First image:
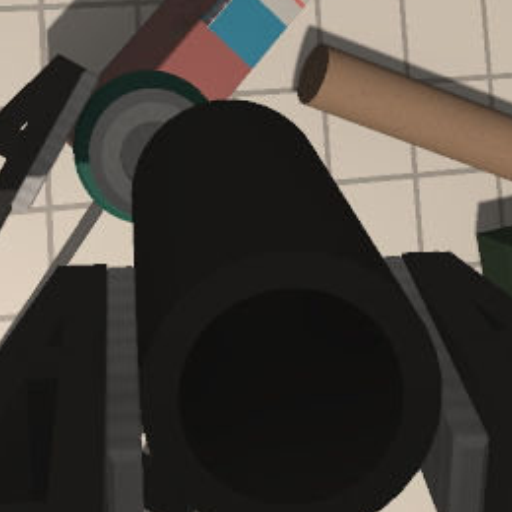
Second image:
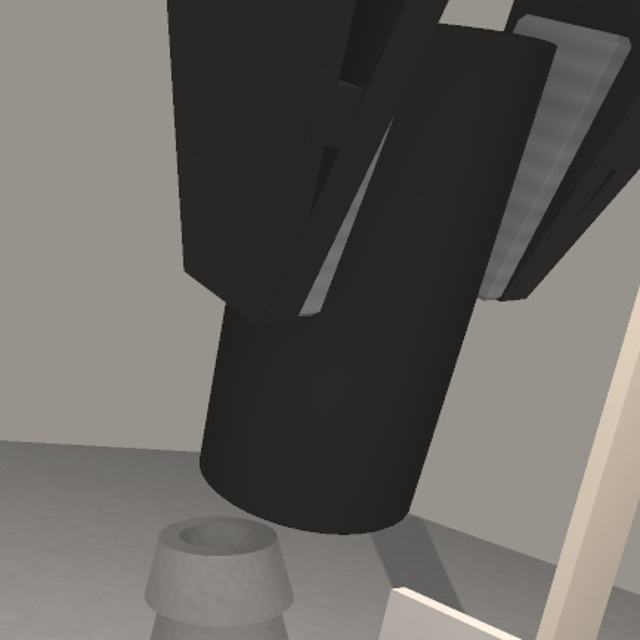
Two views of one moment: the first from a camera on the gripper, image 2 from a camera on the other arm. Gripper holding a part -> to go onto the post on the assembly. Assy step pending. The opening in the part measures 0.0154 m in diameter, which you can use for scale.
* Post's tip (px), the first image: (153, 155)
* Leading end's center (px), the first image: (228, 193)
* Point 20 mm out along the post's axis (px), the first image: (159, 165)
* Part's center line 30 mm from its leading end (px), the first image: (272, 335)
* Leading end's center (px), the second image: (302, 479)
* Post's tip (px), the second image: (217, 534)
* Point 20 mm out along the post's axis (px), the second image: (213, 331)
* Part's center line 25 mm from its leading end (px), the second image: (364, 218)
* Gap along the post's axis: 5 mm
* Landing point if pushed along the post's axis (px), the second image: (301, 528)
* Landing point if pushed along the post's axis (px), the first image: (223, 189)

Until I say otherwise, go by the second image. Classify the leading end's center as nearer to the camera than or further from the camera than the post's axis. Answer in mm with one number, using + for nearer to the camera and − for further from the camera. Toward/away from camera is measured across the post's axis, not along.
-2

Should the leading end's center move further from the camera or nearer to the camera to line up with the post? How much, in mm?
Nearer, 2 mm

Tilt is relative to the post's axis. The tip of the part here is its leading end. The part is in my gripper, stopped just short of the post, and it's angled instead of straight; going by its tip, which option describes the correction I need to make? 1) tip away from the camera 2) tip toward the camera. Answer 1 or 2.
2

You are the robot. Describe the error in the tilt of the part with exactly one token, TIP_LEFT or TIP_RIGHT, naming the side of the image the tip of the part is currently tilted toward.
TIP_LEFT

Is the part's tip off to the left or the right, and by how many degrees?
The left, 11°

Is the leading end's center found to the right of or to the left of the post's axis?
Right

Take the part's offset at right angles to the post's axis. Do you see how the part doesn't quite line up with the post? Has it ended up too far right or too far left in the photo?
It's ended up too far right.
